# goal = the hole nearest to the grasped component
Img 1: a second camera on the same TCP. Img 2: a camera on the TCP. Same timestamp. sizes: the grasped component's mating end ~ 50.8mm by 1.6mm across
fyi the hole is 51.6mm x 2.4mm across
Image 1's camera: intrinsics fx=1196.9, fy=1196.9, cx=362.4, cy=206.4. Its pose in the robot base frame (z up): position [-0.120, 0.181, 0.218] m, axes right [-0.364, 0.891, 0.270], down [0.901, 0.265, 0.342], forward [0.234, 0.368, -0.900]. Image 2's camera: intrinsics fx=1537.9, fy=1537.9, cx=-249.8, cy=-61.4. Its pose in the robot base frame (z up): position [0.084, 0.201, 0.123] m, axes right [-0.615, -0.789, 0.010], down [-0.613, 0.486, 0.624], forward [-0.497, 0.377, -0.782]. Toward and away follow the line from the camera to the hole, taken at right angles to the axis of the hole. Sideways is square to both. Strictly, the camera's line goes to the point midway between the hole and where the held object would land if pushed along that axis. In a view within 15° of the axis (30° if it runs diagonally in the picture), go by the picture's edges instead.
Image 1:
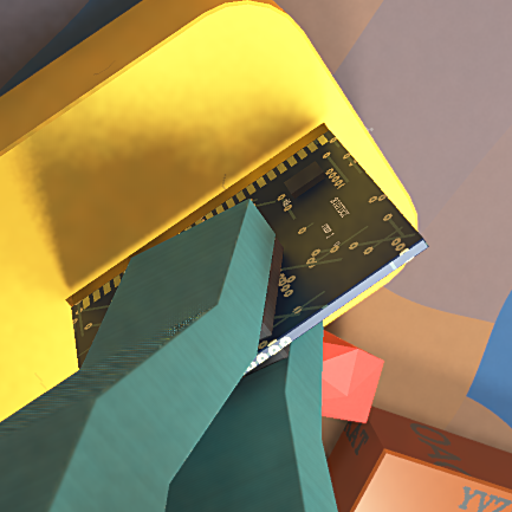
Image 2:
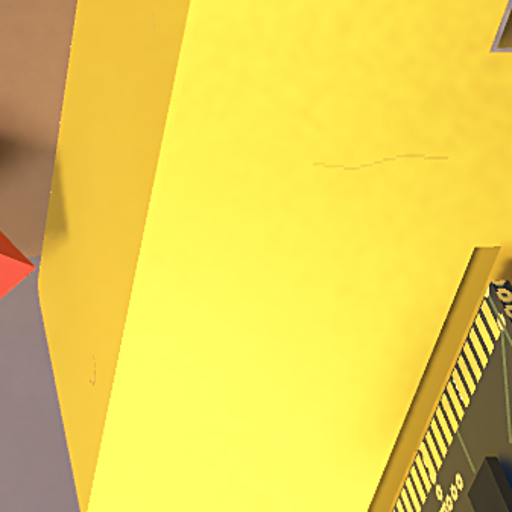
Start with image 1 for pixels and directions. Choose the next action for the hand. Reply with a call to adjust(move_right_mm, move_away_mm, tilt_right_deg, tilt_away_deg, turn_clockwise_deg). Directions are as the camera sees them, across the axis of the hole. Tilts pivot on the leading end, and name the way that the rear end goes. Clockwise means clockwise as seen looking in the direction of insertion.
adjust(-0.3, 0.1, 0, 0, 0)
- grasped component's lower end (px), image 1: x=203, y=221
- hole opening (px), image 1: x=199, y=215
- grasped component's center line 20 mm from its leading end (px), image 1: x=223, y=269
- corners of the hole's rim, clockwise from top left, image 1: x=64, y=299, x=324, y=121, x=331, y=132, x=73, y=309
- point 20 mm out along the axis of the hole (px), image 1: x=218, y=262
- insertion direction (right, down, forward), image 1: [-0.27, -0.34, 0.90]
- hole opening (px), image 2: x=417, y=416
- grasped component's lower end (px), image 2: x=427, y=444
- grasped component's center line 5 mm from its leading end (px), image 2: x=445, y=490
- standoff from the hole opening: 3.0 mm
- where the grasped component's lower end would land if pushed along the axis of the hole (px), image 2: x=416, y=417
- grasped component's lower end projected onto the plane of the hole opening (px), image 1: x=200, y=214
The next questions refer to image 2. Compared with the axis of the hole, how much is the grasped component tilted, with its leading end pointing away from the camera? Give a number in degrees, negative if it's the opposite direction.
0
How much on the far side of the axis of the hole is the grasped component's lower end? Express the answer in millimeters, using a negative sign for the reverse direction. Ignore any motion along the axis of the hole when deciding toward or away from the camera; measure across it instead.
0.3
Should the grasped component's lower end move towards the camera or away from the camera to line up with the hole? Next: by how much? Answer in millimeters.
0.3 mm towards
